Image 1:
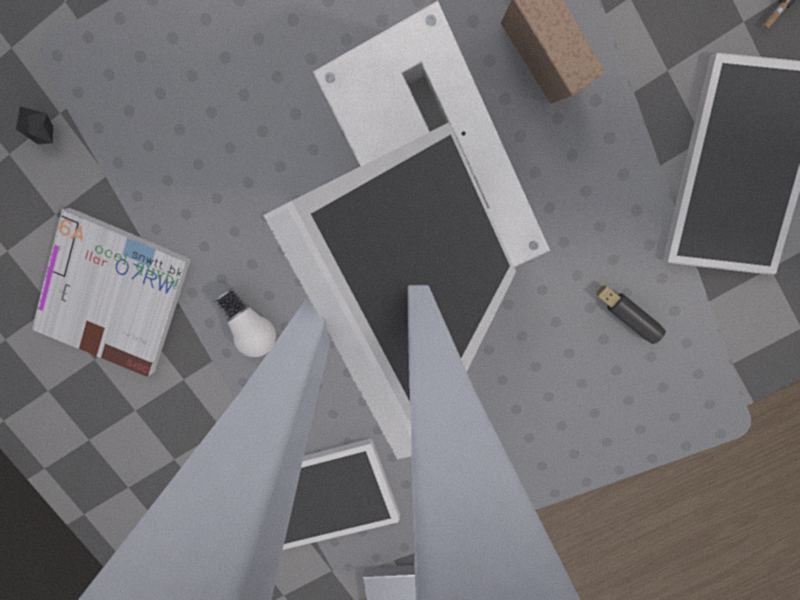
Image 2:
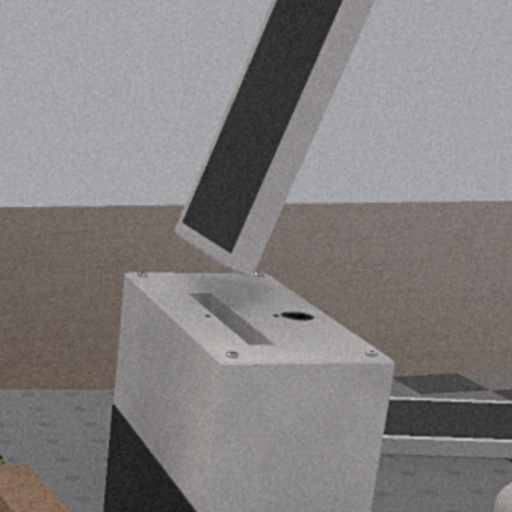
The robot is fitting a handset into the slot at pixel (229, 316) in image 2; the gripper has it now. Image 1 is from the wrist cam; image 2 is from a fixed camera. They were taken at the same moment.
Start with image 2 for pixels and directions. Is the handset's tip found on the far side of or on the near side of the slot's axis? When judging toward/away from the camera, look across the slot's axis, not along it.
Far side
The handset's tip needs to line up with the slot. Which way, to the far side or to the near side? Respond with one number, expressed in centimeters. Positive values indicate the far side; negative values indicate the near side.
-2.48
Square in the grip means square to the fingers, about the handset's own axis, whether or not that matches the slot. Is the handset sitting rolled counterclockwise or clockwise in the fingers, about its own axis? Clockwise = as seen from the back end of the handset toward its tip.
Counterclockwise
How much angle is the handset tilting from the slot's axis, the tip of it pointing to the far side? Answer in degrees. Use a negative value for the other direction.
-8
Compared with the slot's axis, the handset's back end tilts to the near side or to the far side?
Far side
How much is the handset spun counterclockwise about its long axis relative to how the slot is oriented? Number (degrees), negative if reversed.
-1
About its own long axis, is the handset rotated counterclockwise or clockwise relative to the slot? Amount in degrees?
1° clockwise
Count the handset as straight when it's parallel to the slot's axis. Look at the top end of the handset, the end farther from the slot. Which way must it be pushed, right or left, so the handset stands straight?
Left
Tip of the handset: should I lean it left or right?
Right.
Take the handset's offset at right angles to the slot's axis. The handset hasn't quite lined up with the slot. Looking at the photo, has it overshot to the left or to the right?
It has overshot to the left.
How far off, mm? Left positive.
9.2 mm
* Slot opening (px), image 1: (446, 142)
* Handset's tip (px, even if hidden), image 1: (474, 202)
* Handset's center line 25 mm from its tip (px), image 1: (458, 220)
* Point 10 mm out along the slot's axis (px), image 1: (446, 142)
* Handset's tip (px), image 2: (209, 254)
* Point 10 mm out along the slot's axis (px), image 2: (232, 288)
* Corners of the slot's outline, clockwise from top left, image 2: (187, 291), (210, 291), (277, 344), (250, 344)
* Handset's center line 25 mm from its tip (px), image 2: (238, 188)
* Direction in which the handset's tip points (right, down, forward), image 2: [-0.36, 0.89, 0.27]
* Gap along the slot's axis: 1.55 cm
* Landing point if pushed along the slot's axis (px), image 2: (205, 296)
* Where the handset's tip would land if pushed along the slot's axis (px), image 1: (472, 199)
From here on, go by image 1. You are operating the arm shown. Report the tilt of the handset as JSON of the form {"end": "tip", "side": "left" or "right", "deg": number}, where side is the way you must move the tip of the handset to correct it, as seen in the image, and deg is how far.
{"end": "tip", "side": "left", "deg": 16}
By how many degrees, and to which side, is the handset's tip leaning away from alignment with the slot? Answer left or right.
16 degrees, right
